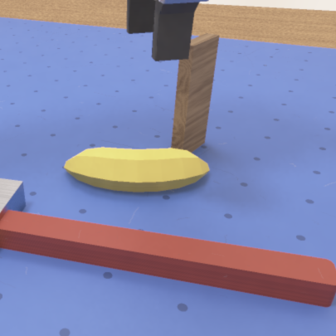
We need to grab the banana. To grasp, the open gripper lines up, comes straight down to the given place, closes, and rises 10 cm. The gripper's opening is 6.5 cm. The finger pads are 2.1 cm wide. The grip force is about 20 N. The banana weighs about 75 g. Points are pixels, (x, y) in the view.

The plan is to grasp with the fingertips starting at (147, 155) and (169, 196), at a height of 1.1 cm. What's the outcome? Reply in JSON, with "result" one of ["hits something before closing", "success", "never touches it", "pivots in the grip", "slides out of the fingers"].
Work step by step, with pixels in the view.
Way in: clear.
The fingers overlap it by 2.0 cm from their tips.
Width at the pads: 3.5 cm
Once gripped, the pads press on it head-on.
Weight: about 75 g
Center of mass: (136, 168), 1.7 cm horizontally from the middle of where it's gripped
The pads can hold that.
Answer: {"result": "success"}
